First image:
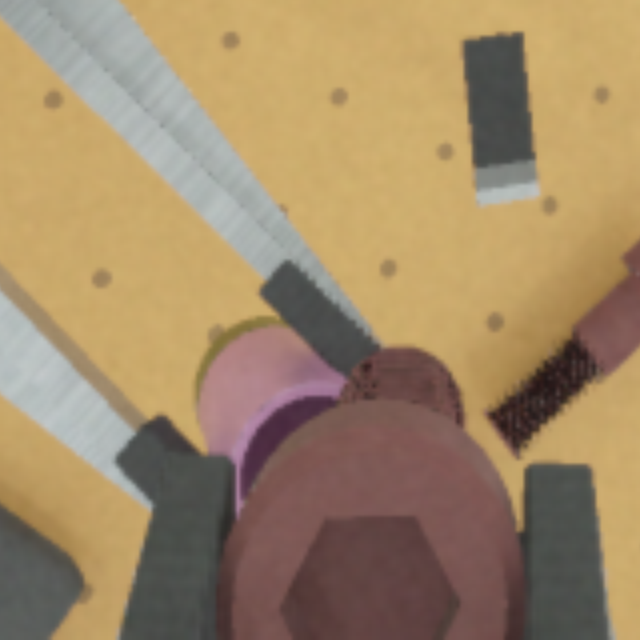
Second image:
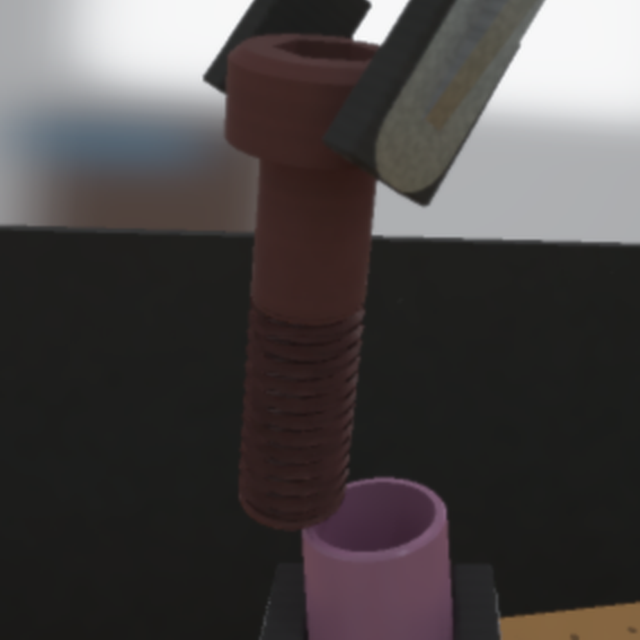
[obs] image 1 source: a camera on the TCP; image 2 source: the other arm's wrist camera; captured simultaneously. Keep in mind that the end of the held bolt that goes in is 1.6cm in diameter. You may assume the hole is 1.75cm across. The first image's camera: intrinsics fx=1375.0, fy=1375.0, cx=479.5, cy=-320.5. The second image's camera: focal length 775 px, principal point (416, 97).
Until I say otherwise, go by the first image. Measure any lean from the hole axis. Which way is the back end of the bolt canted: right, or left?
It's canted left.

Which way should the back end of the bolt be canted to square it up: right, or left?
It should be canted right.

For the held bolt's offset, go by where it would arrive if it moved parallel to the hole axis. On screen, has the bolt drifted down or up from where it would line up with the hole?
Up

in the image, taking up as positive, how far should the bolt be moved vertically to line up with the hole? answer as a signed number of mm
-6.7 mm

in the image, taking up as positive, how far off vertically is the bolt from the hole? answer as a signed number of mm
+6.7 mm

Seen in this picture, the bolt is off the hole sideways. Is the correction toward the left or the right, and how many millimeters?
Toward the left, 10.7 mm
